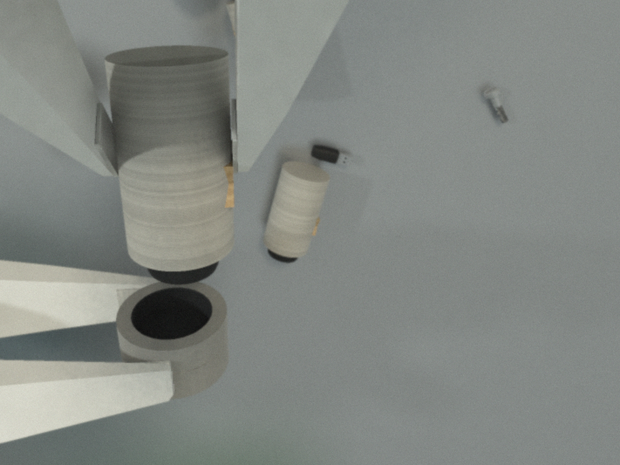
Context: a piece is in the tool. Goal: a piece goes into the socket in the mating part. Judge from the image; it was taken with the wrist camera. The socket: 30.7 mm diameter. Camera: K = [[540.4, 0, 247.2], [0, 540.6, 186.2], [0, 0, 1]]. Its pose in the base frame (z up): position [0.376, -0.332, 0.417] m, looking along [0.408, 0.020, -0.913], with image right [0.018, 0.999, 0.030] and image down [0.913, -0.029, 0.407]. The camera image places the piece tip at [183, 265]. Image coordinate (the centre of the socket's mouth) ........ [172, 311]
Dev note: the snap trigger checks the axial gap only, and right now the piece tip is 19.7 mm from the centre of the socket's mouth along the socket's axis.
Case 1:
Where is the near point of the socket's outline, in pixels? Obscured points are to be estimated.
[173, 338]
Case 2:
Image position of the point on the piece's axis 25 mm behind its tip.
[178, 205]
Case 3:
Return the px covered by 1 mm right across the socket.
2.6
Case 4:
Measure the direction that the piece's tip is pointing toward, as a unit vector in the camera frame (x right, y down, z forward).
[0.02, 0.92, 0.39]
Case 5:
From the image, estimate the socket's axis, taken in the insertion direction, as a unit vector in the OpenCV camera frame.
[0.02, 0.90, 0.44]
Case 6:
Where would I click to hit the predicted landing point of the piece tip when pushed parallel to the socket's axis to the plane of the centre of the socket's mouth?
[186, 307]
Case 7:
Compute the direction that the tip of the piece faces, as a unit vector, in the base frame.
[1.00, 0.00, 0.01]
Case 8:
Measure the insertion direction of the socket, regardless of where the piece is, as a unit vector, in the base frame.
[1.00, 0.00, -0.03]
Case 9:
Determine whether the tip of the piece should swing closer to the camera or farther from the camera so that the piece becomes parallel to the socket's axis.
farther
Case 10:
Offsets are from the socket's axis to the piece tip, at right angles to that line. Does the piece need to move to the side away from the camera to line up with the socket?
No
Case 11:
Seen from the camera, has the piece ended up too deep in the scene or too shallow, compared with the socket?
Too deep
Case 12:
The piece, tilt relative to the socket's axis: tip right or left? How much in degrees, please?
0.4° left
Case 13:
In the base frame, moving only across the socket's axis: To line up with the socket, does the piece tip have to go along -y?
yes
